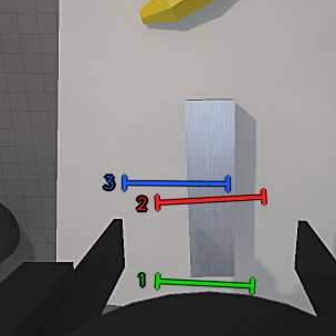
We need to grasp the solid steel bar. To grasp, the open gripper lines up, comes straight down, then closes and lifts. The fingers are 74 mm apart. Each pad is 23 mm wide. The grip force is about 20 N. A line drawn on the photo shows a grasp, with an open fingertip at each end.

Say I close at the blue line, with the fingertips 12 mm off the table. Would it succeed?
No
